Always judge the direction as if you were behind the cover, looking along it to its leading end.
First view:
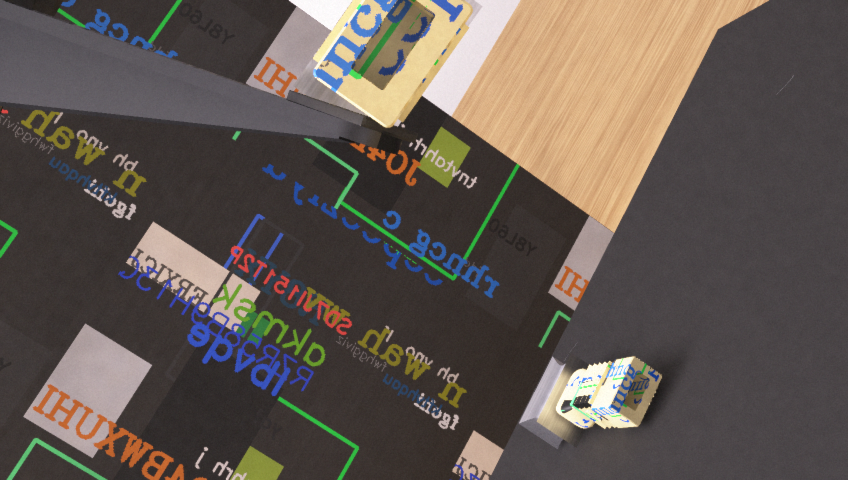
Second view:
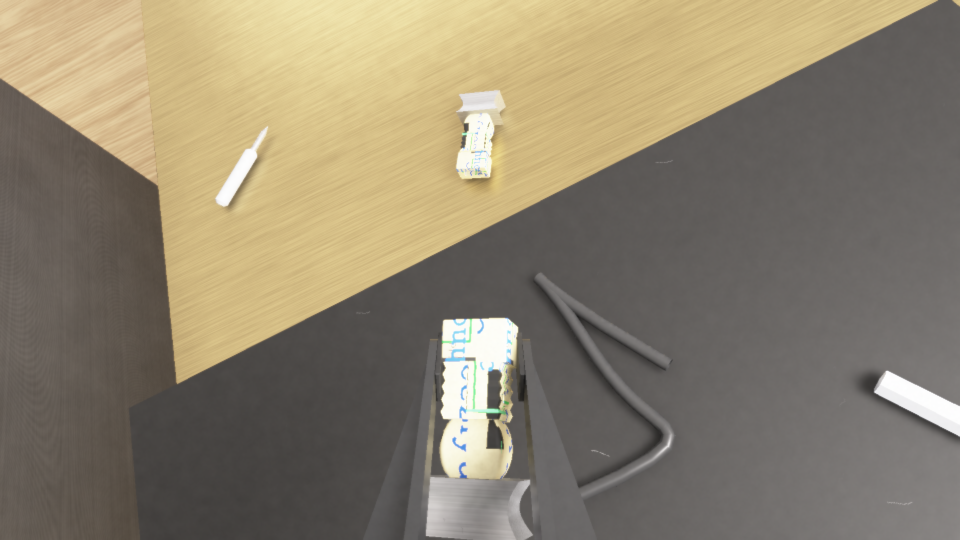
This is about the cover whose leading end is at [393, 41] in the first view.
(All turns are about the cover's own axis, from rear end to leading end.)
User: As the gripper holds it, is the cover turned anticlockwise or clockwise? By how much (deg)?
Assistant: 17° anticlockwise

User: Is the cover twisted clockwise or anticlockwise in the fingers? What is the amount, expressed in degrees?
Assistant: 17° anticlockwise
